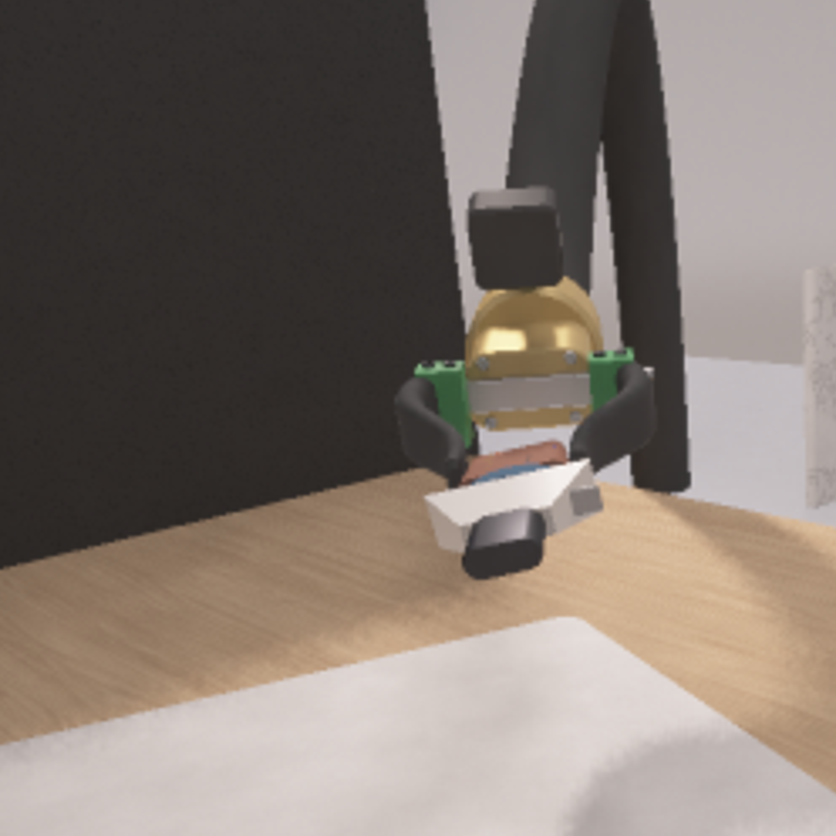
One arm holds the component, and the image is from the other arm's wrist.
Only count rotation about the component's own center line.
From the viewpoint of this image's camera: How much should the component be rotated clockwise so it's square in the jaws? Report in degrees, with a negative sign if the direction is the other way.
9
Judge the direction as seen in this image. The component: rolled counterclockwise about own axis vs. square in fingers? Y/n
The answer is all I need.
Yes
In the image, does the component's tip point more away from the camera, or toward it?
Toward
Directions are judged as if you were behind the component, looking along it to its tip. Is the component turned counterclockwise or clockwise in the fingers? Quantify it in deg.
Clockwise, 9°
